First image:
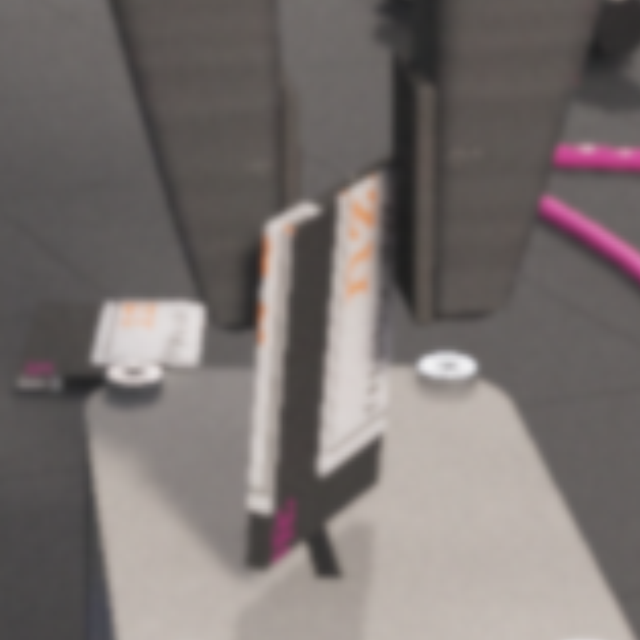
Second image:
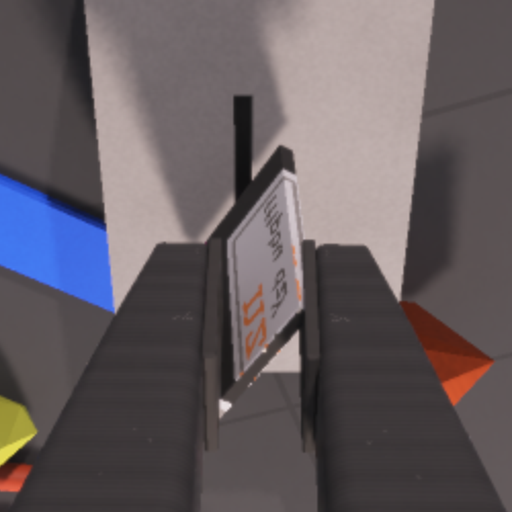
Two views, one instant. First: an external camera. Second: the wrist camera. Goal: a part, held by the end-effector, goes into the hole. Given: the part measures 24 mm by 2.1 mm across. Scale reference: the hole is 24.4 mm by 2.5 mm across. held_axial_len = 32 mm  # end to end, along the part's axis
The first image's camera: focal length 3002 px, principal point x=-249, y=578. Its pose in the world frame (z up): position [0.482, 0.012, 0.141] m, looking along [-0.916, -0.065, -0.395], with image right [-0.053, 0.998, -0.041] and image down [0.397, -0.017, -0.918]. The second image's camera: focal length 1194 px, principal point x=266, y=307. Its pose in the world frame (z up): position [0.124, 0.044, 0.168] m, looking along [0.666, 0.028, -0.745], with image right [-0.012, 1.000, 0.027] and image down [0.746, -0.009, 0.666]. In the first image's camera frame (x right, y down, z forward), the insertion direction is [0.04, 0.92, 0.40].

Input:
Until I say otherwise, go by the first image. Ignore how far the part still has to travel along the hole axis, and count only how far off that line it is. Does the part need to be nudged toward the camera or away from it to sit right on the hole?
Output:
Away from it
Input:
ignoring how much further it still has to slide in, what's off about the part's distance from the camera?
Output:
it's too close
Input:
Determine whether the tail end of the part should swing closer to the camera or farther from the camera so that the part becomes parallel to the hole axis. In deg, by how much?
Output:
farther, 1°
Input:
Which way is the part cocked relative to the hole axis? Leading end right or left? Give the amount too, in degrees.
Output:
left, 2°
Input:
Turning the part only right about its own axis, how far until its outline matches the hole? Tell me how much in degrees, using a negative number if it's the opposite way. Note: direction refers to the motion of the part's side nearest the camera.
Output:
32
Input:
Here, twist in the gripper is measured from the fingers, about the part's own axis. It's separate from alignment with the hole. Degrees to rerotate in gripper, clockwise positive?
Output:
-32°
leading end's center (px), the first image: x=314, y=525
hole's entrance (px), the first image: x=313, y=527
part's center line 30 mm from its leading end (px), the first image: x=338, y=211
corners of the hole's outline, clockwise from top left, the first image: x=285, y=479, x=311, y=478, x=343, y=578, x=315, y=579
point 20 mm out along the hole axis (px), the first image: x=320, y=323
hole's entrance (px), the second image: x=243, y=171
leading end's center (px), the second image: x=239, y=207
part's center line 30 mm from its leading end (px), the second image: x=250, y=361
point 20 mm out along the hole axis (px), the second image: x=245, y=263
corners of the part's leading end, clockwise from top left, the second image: x=279, y=143, x=292, y=149, x=202, y=266, x=189, y=261
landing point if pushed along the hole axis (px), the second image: x=239, y=198
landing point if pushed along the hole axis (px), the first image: x=313, y=546
